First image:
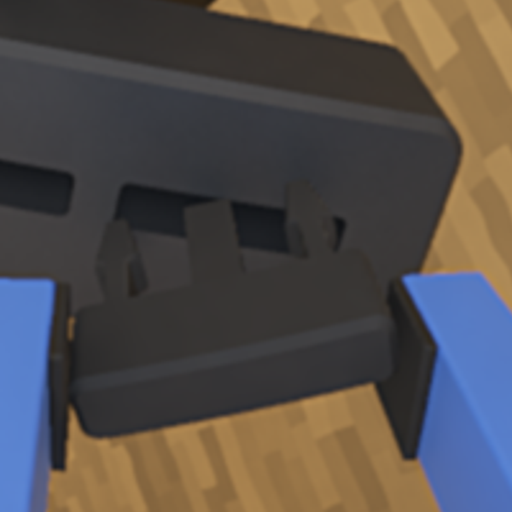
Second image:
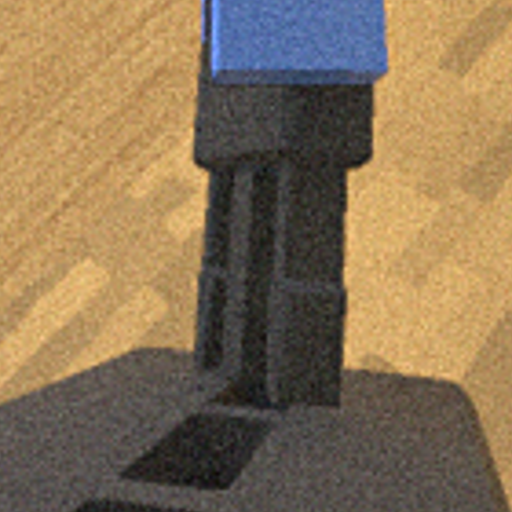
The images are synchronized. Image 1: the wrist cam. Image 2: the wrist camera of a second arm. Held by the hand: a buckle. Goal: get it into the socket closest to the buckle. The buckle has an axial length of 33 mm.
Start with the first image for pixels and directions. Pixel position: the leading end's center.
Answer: (210, 220)

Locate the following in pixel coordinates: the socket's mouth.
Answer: (231, 223)

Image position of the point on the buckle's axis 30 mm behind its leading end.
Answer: (233, 367)

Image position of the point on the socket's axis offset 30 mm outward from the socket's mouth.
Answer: (252, 368)

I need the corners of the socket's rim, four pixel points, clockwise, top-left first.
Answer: (121, 181), (348, 218), (334, 261), (111, 226)

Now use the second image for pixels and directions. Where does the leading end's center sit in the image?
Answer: (259, 385)

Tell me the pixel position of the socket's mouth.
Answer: (265, 387)

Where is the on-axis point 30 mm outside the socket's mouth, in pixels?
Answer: (281, 62)

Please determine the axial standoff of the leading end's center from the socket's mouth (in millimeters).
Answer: 0 mm

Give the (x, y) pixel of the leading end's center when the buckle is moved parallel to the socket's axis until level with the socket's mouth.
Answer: (259, 390)

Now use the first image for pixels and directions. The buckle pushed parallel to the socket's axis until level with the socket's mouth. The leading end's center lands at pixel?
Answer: (210, 218)

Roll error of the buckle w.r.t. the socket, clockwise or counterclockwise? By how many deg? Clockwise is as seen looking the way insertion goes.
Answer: Counterclockwise, 25°

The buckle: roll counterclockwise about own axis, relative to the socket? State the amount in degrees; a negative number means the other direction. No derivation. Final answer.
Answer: 25

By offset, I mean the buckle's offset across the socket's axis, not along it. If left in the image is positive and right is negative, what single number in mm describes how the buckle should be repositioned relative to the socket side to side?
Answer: -3 mm

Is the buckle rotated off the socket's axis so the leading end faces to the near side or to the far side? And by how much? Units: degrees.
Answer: Near side, 1°

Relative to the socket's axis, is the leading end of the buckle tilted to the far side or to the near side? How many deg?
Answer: Near side, 1°

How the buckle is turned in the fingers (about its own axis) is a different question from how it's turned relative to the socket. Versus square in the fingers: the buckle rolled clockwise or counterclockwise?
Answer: Counterclockwise
